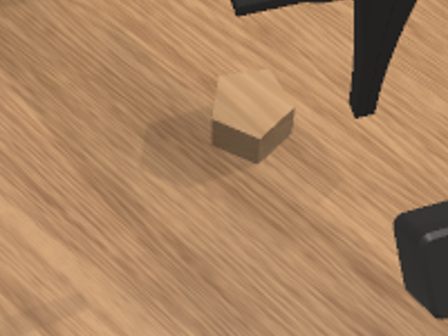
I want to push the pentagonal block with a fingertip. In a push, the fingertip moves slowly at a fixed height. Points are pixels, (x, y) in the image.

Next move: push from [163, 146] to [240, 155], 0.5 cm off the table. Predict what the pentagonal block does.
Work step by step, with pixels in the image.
In the image, it goes mostly right.
The center of mass is at [250, 114]. Projected to the push's height, it's at [249, 122].
The push's line passes below the center of mass.
Pushing right, below the center of mass, turns it counterclockwise.
Answer: It slides, and turns counterclockwise by about 10° (seen from above).
